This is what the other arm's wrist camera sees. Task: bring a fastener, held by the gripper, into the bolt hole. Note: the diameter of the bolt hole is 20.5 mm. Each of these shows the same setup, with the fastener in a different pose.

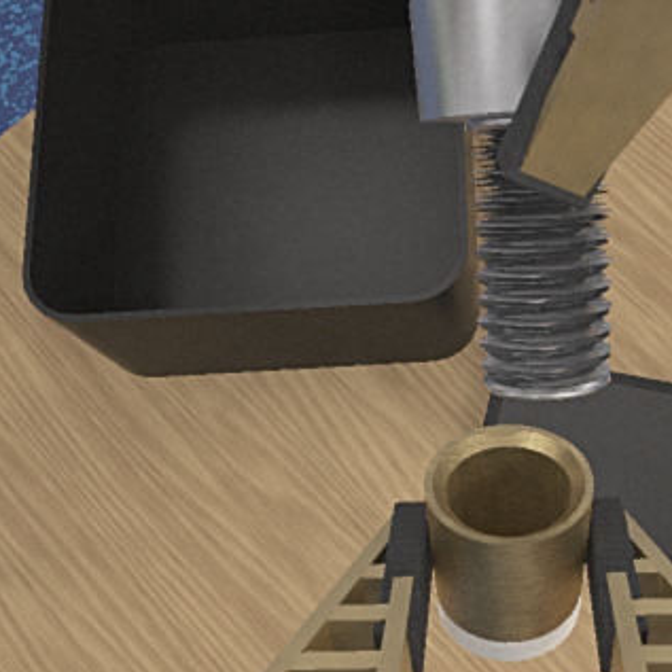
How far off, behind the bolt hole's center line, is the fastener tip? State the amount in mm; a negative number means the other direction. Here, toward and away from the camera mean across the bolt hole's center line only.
7
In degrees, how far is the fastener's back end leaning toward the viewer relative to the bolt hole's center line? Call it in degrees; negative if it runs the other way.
-21
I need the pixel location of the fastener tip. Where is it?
(546, 382)

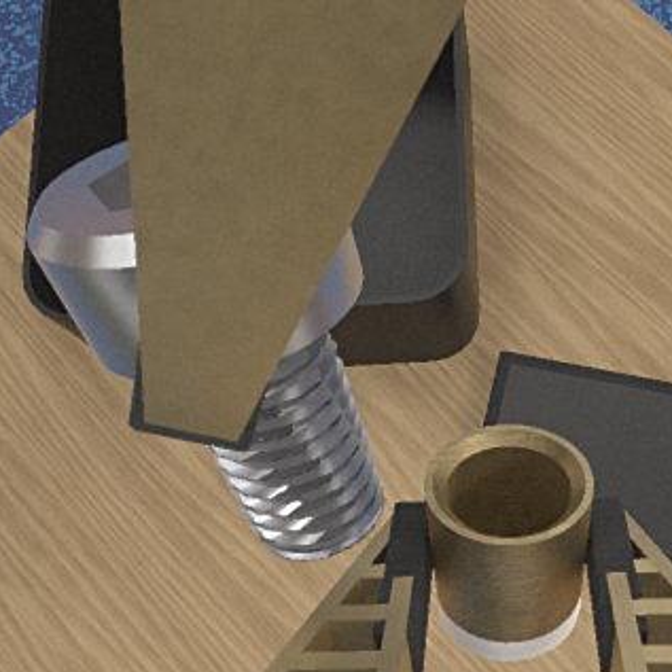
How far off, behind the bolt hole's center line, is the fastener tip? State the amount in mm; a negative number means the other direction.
-5
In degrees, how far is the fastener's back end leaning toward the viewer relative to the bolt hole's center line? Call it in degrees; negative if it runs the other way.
-2
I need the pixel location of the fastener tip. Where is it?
(322, 513)

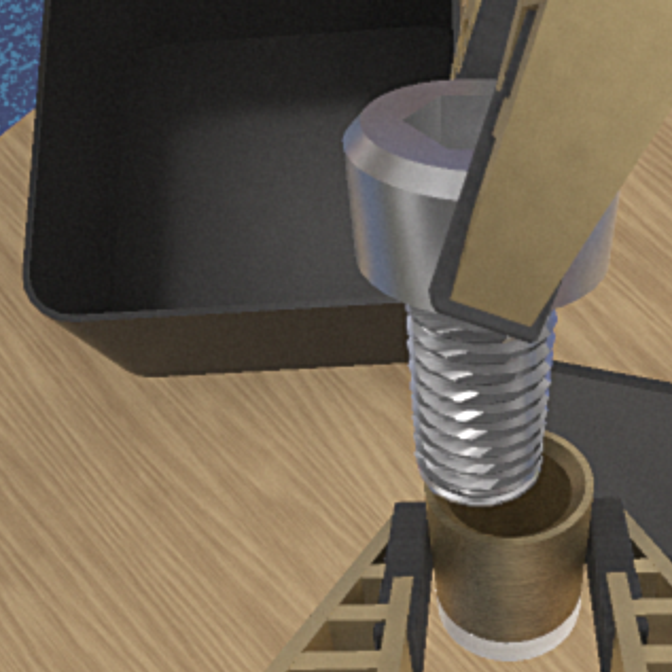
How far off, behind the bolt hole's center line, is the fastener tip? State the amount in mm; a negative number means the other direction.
1
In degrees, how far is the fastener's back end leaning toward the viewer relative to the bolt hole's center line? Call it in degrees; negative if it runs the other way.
-1
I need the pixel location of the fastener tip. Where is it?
(478, 464)

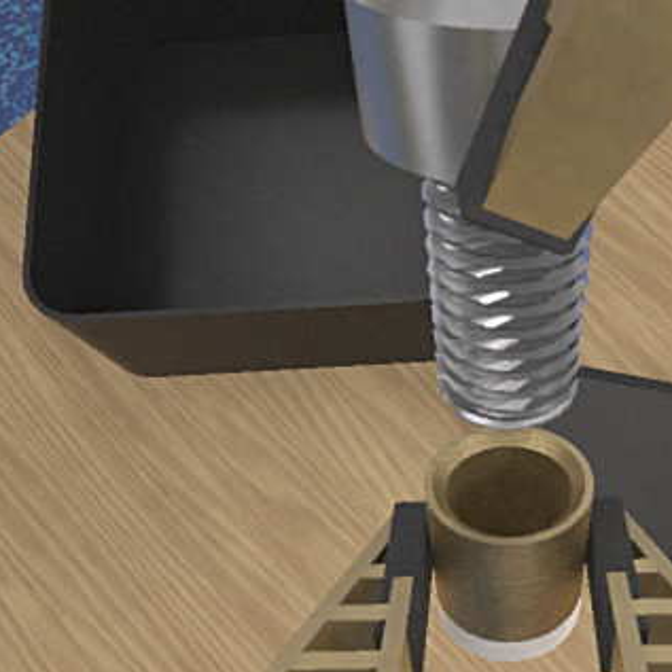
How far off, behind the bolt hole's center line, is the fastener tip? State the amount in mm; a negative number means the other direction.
0
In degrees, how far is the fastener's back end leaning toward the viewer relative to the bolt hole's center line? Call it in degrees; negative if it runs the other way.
1
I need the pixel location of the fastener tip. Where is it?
(508, 387)

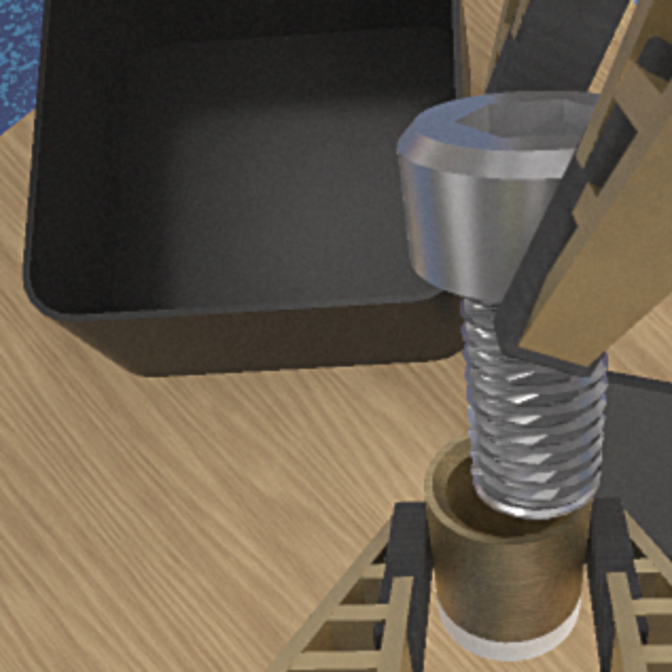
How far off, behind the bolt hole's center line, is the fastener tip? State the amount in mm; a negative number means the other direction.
-3
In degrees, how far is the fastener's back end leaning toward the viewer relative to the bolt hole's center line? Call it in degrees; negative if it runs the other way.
-7
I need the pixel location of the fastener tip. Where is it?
(536, 480)

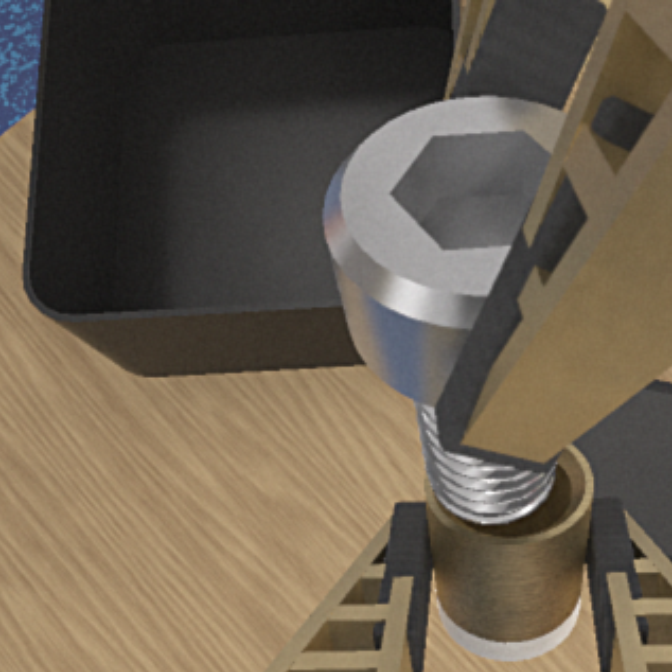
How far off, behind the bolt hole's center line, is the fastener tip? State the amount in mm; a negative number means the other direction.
-2
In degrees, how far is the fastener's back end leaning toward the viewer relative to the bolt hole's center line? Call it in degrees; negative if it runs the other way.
15
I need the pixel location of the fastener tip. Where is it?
(491, 469)
